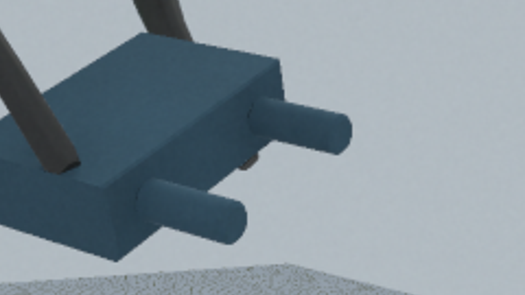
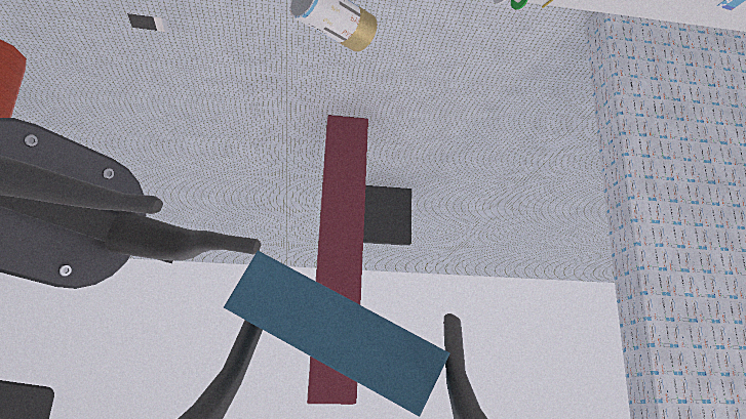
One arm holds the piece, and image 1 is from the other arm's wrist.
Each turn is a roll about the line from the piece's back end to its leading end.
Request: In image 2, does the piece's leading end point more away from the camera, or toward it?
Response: Away

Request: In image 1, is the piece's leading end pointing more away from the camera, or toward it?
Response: Toward

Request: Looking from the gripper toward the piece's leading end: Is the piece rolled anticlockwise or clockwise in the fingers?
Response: Clockwise
